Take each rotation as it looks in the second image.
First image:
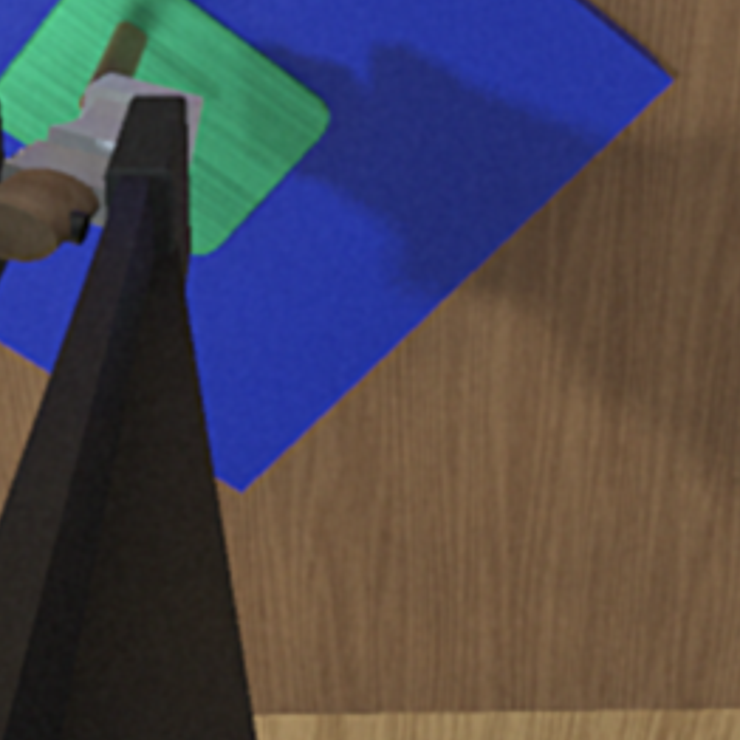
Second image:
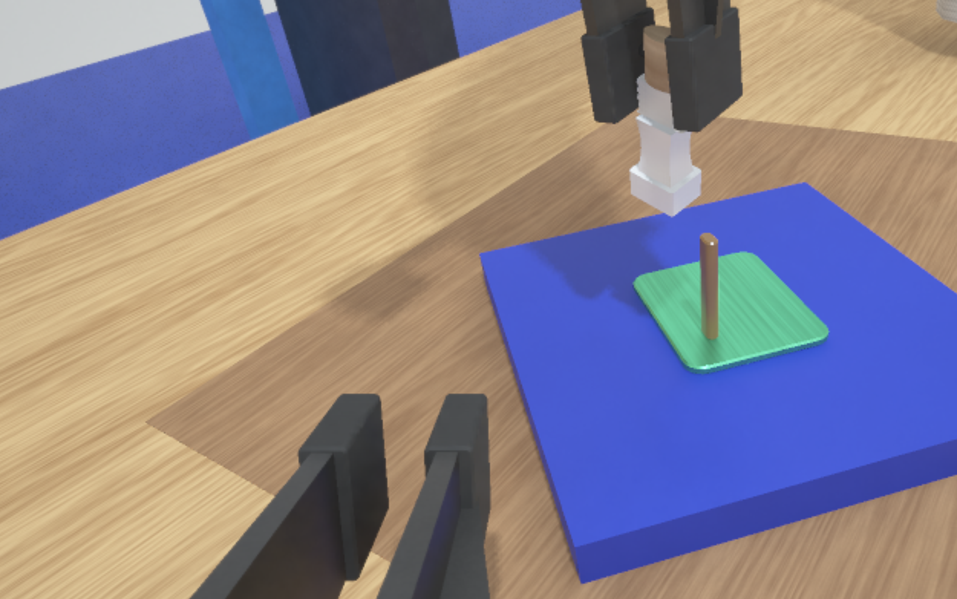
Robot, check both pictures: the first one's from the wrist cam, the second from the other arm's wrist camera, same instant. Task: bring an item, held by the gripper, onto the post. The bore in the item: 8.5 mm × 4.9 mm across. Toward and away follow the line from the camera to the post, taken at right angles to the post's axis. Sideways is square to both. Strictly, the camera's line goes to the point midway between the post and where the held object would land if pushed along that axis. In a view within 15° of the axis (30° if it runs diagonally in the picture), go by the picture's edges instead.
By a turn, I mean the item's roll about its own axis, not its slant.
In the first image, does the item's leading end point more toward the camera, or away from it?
Away
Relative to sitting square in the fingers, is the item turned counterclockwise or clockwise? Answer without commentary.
Clockwise
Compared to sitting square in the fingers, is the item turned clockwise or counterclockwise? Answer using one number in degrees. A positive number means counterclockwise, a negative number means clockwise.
-12
